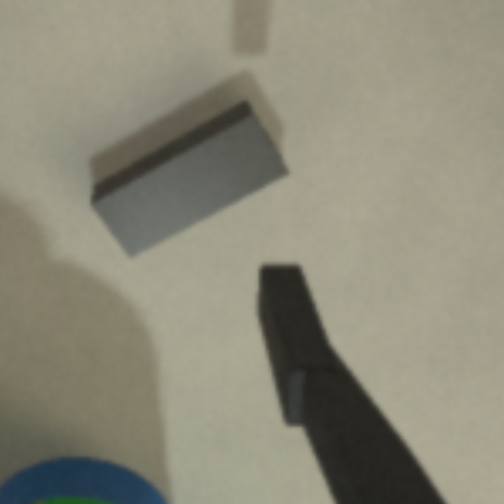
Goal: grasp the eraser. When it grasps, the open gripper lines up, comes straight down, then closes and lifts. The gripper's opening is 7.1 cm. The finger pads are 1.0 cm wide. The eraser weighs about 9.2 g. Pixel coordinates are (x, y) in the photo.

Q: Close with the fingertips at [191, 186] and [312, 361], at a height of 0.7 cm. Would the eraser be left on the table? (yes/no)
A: yes
